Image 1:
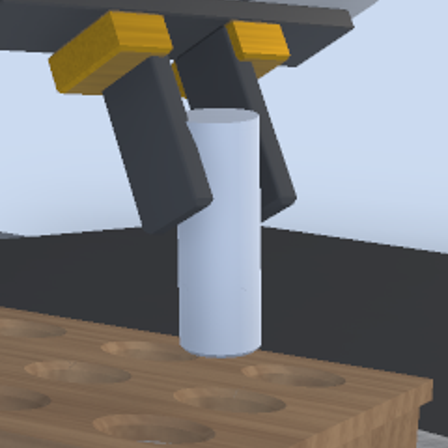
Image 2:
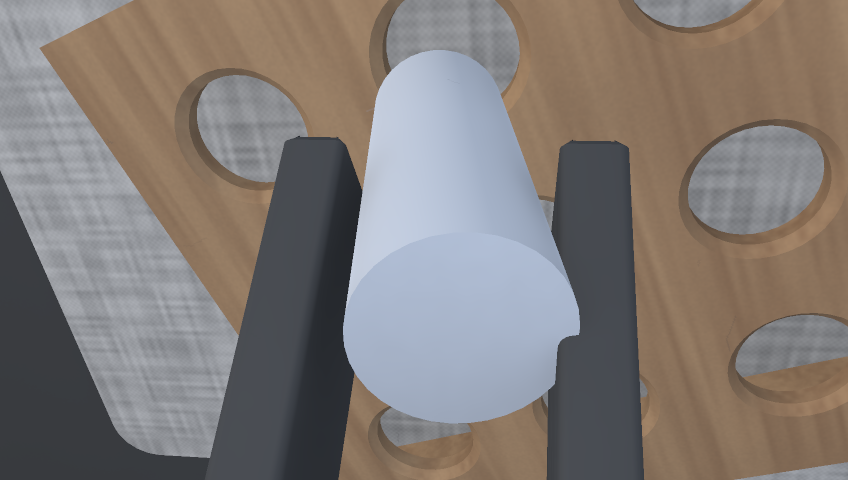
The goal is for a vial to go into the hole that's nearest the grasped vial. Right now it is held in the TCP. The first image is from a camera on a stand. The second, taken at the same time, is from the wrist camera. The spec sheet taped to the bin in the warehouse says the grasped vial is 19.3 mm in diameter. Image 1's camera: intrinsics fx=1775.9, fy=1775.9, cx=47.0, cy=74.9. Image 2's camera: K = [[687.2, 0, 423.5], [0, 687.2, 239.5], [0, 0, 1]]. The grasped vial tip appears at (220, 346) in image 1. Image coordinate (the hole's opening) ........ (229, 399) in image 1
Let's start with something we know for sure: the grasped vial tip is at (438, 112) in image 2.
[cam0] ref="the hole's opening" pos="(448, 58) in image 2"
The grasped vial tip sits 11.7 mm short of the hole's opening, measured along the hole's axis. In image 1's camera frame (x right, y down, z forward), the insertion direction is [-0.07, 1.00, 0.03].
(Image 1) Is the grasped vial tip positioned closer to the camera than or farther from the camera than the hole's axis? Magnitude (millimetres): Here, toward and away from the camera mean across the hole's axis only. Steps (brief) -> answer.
Image 1: tip at (220, 346), hole at (229, 399)
Image 2: tip at (438, 112), hole at (448, 58)
Let g be the gap along the axis, d the offset away from image 1's camera, and s the offset to the right in image 1
s ≈ -3.0 mm
In image 1 it looks 12.2 mm out along the axis: 0.98 g + 0.2 d = 12.2
In image 2 it looks 7.8 mm out along the axis: 0.31 g + 0.87 d - 0.39 s = 7.8
Solving: g = 11.7 mm, d = 3.4 mm
Answer: Farther, 3.4 mm
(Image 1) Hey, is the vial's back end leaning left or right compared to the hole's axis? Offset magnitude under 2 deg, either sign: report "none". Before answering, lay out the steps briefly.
Tip at (220, 346)
50 mm back along its center line: (217, 138)
If it were straight, that would be at (236, 135)
The difference has a component of 18.8 px left
At about 4.31 px/mm, that's 18.8 / 4.31 = 4.4 mm
Its back end leans asin(4.4 / 50) = 5° that way, so its tip points right
Answer: Left
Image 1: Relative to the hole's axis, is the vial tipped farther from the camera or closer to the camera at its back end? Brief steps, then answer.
If it were straight, the vial would be seen about 80° from end-on
It's seen about 72° from end-on
Its back end leans 80 - 72 = 8° closer to the camera, so its tip points farther from the camera
Answer: Closer
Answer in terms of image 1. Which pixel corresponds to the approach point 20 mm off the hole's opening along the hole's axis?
(236, 315)
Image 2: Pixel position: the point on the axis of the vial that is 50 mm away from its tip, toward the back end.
(457, 298)
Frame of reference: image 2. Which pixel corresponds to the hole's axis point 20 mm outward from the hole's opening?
(432, 102)
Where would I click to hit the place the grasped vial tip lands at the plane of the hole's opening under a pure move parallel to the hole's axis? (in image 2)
(447, 86)
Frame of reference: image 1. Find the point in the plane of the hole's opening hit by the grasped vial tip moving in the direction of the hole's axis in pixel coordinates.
(216, 395)
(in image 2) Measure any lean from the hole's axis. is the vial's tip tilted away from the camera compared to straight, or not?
yes
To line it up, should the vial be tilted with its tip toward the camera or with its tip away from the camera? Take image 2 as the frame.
Tilt it 5° with its tip toward the camera.
